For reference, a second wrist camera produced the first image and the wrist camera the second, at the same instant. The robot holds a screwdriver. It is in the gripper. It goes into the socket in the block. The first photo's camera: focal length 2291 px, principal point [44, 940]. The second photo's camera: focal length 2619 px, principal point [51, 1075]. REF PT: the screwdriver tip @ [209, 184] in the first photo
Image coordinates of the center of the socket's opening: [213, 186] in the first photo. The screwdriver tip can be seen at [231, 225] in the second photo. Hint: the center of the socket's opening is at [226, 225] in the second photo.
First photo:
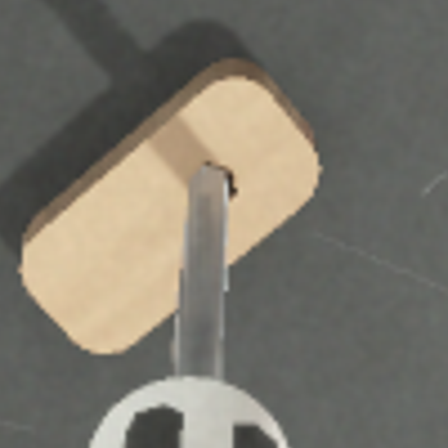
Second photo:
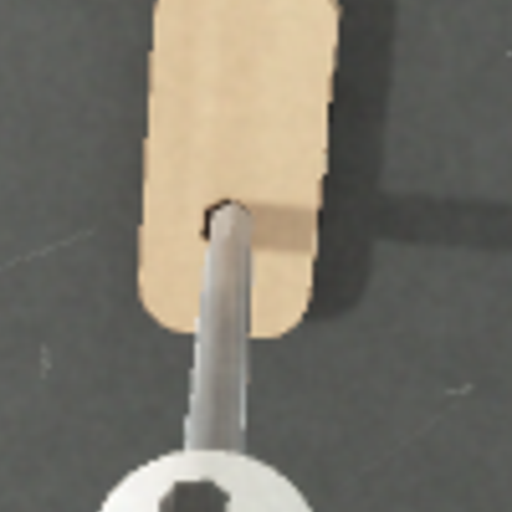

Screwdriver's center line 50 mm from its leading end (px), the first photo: [196, 367]
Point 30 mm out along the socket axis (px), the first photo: [218, 303]
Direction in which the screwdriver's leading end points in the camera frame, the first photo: [0.08, -0.58, 0.81]
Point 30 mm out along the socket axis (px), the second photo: [193, 339]
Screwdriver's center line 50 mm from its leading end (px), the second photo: [215, 436]
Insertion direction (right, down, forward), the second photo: [0.14, -0.57, 0.81]
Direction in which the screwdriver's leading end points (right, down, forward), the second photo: [0.08, -0.58, 0.81]
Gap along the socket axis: 0 mm
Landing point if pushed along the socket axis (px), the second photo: [231, 224]
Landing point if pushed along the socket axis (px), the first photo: [209, 183]
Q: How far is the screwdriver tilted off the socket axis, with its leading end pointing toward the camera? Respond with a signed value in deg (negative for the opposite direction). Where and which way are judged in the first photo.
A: -3
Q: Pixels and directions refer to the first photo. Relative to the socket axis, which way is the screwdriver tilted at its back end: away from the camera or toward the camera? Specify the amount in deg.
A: Toward, 3 degrees
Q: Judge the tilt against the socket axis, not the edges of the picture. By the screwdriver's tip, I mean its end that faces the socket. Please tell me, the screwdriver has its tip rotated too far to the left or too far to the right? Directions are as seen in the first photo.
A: Too far to the right.
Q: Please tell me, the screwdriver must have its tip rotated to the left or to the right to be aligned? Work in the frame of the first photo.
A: To the left.
